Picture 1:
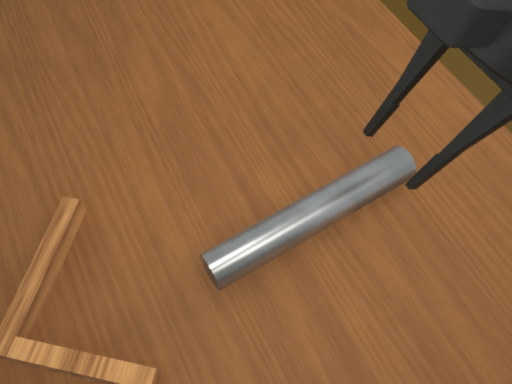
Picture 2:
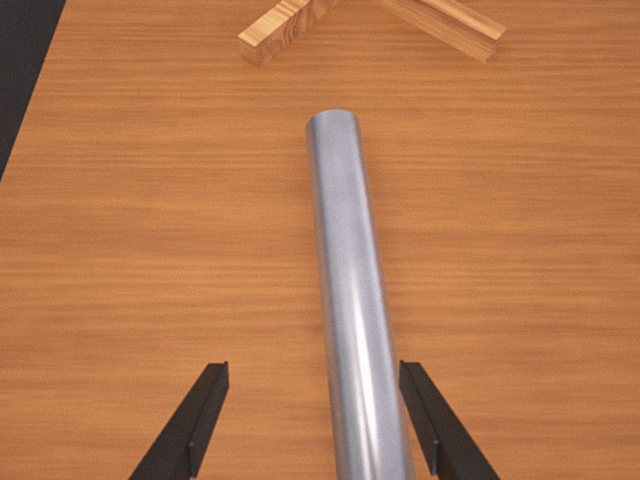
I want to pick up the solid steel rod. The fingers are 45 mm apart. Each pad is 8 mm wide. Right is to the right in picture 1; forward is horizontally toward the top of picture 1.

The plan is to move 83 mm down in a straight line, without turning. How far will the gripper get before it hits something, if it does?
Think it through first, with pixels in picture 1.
Path of the gripper's tip: (387, 159) to (365, 218)
Height above the table: 85 mm to 3 mm
After 52 mm, a finger hits the solid steel rod at (359, 177).
Answer: About 52 mm
